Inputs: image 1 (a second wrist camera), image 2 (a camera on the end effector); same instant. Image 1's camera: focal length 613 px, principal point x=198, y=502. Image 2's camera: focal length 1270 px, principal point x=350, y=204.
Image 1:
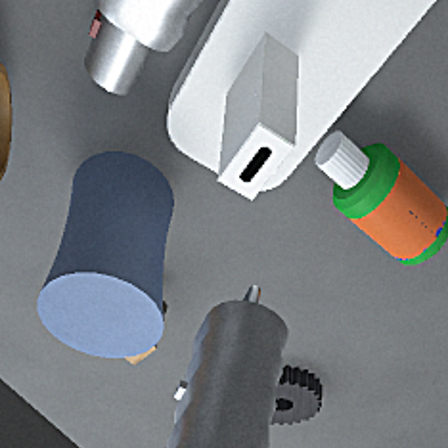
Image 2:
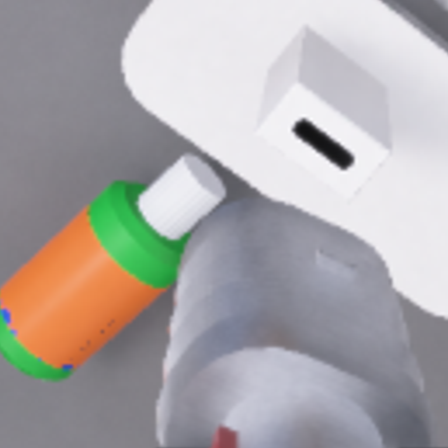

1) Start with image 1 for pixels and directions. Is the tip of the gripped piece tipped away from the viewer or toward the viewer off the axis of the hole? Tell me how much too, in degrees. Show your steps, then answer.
If it were straight, the gripped piece would be seen about 48° from end-on
It's seen about 45° from end-on
Its tail end leans 48 - 45 = 3° toward the viewer, so its tip points away from the viewer
Answer: 3° away
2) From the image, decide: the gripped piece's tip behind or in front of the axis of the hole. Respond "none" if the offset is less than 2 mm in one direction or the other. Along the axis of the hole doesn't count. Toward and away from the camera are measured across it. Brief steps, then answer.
Image 1: tip at x=248, y=300, hole at x=255, y=164
Image 2: tip at x=284, y=251, hole at x=323, y=144
Let g be the gap along the axis, d the offset away from image 1's camera, and s the offset to the right in image 1
s ≈ 0.6 mm
In image 1 it looks 26.7 mm out along the axis: 0.61 g + 0.79 d = 26.7
In image 2 it looks -4.1 mm across the axis (right is positive): -1.0 d - 0.07 s = -4.1
Solving: g = 38.5 mm, d = 4.1 mm
Answer: behind
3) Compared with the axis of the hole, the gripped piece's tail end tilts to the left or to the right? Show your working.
Tip at x=248, y=300
30 mm back along its center line: x=224, y=408
If it were straight, that would be at x=240, y=415
The difference has a component of 16.3 px to the left
At about 4.89 px/mm, that's 16.3 / 4.89 = 3.3 mm
Its tail end leans asin(3.3 / 30) = 6° that way, so its tip points to the right
Answer: left
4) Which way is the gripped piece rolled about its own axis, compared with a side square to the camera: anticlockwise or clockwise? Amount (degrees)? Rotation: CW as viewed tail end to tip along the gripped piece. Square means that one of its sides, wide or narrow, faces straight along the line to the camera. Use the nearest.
14° clockwise
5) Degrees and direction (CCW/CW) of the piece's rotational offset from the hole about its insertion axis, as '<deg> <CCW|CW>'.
11 CCW
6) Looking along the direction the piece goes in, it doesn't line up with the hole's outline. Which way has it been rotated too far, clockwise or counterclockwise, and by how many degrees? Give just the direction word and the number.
counterclockwise 11
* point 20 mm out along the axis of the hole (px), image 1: x=251, y=225
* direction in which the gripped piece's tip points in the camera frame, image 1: [0.20, -0.88, 0.44]
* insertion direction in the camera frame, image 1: [0.09, -0.92, 0.39]
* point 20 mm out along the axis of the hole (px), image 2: x=321, y=194
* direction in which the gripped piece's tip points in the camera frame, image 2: [-0.08, -0.29, 0.95]
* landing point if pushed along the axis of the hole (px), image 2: x=296, y=144
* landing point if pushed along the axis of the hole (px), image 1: x=256, y=179
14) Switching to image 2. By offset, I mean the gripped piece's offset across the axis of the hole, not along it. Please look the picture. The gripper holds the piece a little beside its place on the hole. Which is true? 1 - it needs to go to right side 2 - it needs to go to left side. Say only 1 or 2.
1
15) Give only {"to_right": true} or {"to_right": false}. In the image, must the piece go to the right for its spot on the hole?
{"to_right": true}
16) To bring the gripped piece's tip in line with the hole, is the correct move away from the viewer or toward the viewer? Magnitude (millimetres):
0.4 mm toward
